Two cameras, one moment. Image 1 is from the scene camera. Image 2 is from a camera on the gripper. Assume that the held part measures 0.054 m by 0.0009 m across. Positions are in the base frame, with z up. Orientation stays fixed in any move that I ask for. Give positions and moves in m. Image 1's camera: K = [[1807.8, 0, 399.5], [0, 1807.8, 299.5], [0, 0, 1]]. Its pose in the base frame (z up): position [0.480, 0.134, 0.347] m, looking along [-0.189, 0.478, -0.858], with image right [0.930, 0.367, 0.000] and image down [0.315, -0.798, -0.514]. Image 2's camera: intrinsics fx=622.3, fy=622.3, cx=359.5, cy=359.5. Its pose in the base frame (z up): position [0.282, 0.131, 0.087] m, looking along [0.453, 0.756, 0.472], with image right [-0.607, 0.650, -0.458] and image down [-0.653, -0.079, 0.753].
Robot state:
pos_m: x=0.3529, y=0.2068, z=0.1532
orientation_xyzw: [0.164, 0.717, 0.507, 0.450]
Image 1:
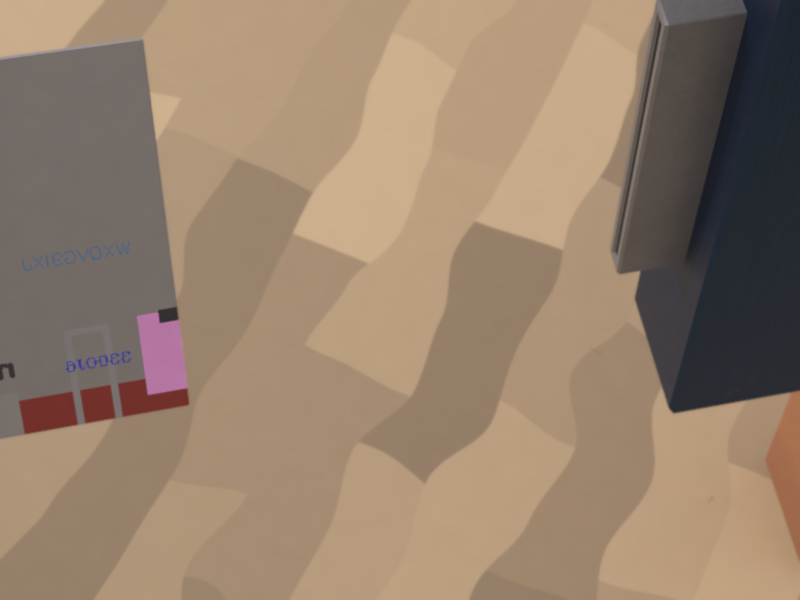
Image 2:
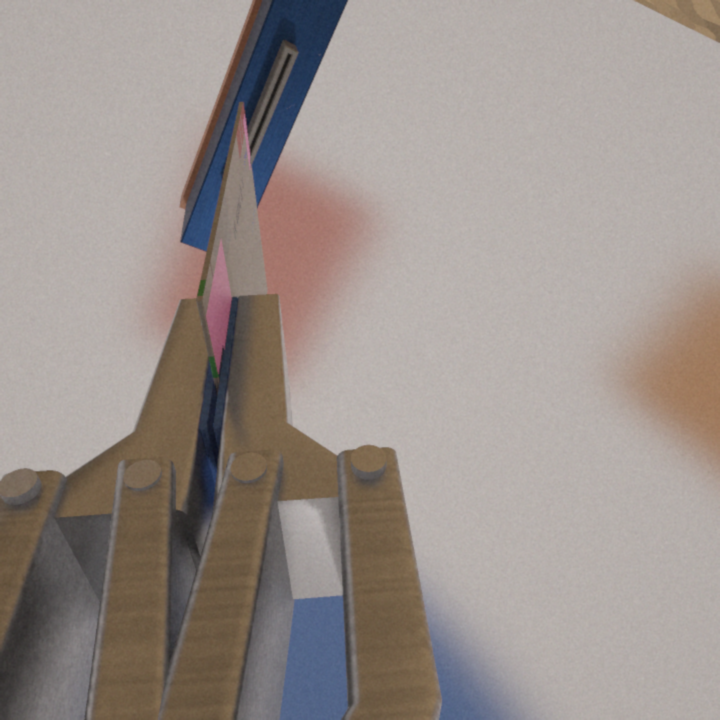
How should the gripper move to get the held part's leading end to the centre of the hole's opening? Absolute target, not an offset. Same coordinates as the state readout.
x=0.4055, y=0.2434, z=0.1510

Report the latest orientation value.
[0.164, 0.717, 0.507, 0.450]

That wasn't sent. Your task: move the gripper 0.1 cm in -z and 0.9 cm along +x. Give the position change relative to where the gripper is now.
x=0.0090, y=0.0000, z=-0.0010
